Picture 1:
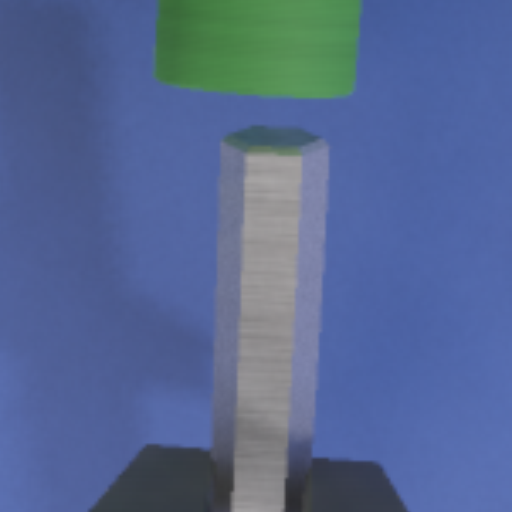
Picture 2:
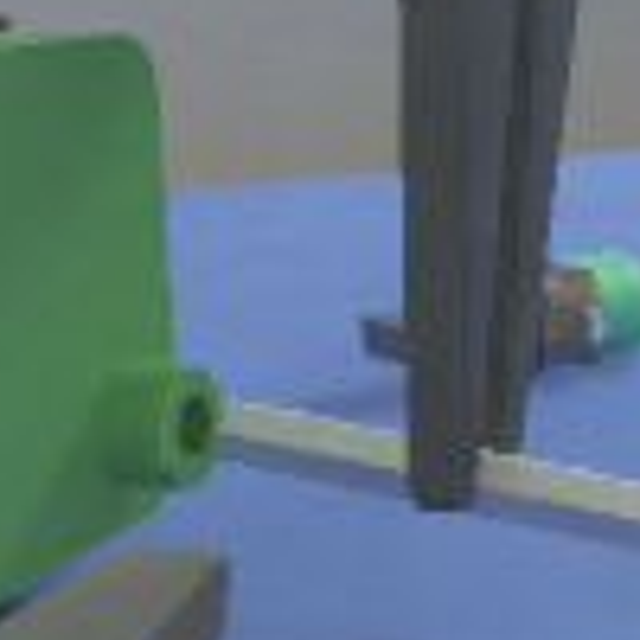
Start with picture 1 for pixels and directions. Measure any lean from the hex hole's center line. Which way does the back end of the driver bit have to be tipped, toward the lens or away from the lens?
Toward the lens

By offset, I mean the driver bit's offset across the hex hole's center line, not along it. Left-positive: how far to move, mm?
2.1 mm

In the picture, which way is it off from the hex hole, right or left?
right

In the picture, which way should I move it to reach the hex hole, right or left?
left

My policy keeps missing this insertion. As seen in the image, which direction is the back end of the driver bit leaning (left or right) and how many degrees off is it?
Right, 1.9 degrees

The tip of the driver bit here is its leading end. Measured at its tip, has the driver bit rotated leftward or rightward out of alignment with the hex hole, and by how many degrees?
Leftward, 1.9°
